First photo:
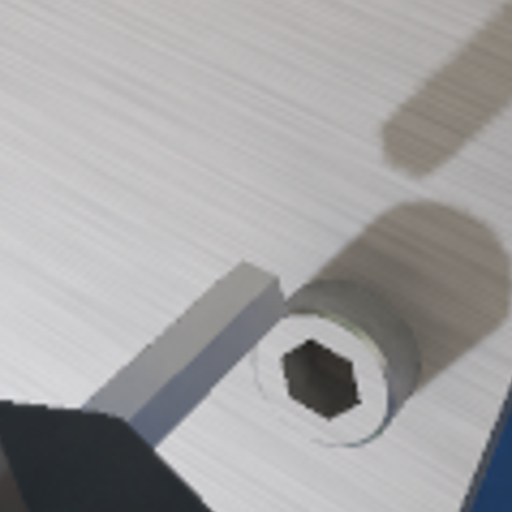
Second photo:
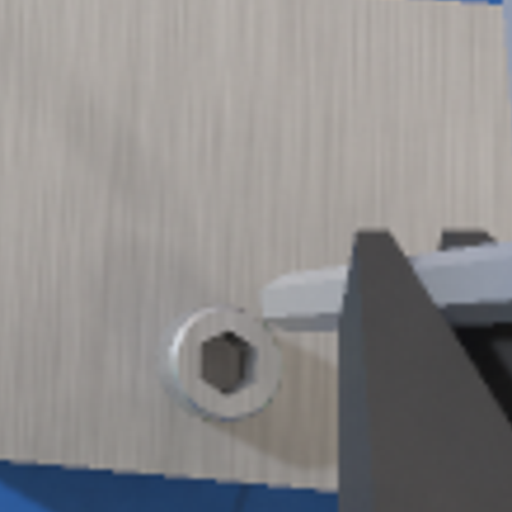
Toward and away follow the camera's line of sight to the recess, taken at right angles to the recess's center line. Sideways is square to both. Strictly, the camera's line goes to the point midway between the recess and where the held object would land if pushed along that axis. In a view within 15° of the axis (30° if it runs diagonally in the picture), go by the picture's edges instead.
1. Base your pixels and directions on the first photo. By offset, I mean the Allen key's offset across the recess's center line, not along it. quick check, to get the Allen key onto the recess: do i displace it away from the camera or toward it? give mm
away from the camera, 2 mm
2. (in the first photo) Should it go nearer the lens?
No
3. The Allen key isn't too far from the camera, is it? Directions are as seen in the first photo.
No, it isn't.
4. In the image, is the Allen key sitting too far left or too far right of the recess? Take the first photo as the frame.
Left
